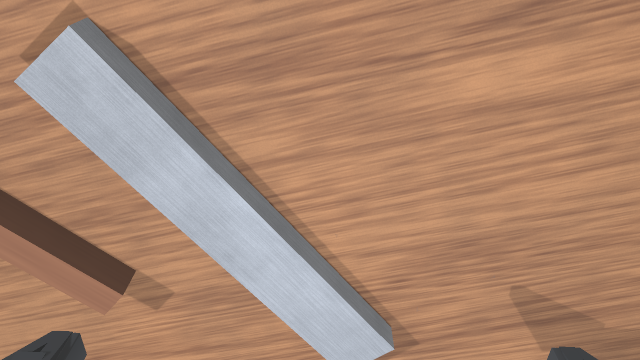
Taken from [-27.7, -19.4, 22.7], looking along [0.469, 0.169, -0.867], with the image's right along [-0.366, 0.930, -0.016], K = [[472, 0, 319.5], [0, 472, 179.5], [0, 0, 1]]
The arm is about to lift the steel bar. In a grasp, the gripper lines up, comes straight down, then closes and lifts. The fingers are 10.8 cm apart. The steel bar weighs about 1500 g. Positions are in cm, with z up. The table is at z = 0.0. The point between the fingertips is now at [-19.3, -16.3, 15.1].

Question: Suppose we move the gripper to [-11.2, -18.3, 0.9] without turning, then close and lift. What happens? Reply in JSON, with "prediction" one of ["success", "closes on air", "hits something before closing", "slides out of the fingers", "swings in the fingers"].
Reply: {"prediction": "slides out of the fingers"}

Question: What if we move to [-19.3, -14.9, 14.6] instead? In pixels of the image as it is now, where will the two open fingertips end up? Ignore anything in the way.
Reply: [149, 341] and [585, 355]
